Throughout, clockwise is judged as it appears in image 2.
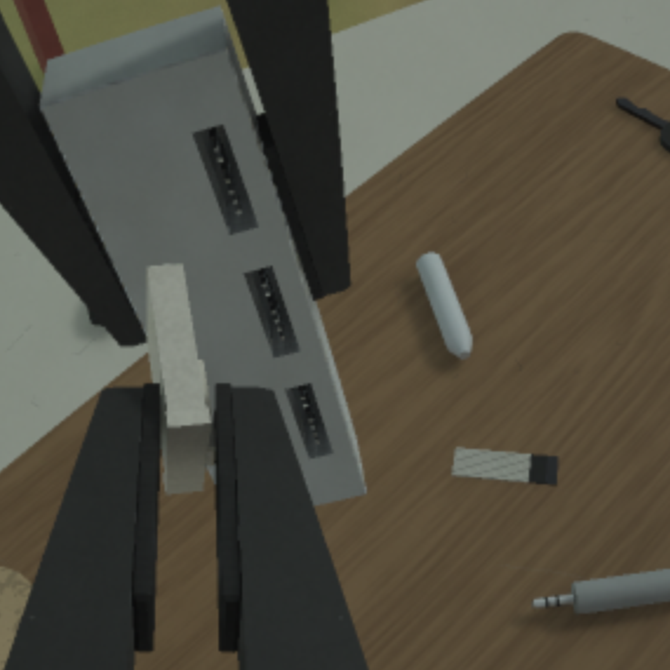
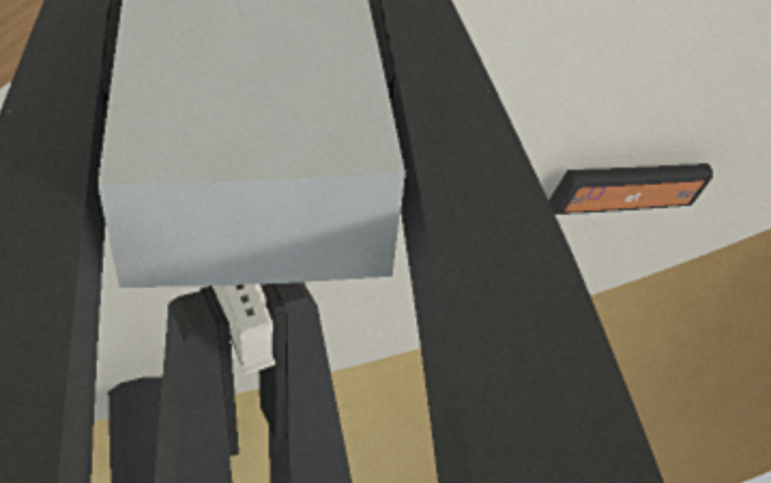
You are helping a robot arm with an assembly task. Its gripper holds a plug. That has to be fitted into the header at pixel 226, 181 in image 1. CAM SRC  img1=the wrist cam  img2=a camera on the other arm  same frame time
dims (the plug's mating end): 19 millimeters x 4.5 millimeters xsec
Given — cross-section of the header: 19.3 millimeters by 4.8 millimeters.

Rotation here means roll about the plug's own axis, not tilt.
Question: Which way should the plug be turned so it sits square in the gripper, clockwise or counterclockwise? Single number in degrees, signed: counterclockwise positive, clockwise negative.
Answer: -2

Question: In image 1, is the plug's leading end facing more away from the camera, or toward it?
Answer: Away
